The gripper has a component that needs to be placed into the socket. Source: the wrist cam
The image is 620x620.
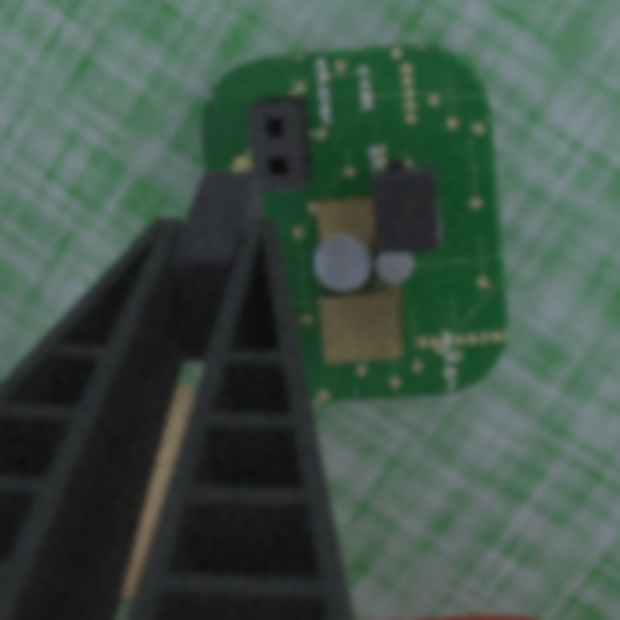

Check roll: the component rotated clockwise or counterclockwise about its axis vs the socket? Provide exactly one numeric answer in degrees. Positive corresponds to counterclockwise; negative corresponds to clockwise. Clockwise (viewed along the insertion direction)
-1

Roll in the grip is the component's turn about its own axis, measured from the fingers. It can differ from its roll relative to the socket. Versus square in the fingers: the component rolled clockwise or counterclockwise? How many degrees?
4° counterclockwise

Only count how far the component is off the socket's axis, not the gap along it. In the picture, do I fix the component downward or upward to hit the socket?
Fix it upward in the picture.

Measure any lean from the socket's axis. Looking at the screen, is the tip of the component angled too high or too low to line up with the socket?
Too high

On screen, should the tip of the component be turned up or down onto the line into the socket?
down

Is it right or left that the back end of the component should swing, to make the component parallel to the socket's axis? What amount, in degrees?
3° left

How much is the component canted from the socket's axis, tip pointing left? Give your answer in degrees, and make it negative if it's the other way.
3

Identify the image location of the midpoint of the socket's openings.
[275, 147]

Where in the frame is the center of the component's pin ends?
[246, 183]

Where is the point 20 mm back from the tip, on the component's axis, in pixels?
[224, 257]

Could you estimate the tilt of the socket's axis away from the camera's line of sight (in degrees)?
12

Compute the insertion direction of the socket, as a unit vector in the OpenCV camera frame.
[0.05, -0.02, 1.00]

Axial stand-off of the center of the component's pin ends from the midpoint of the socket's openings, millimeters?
Can't tell exactly when looking along the axis: roughly 17 to 37 mm. A look from the side would settle it.

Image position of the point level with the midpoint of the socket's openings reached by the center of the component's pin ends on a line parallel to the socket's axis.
[276, 157]

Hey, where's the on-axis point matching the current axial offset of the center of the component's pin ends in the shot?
[245, 171]

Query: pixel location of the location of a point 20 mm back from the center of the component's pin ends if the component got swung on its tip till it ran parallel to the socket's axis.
[212, 212]
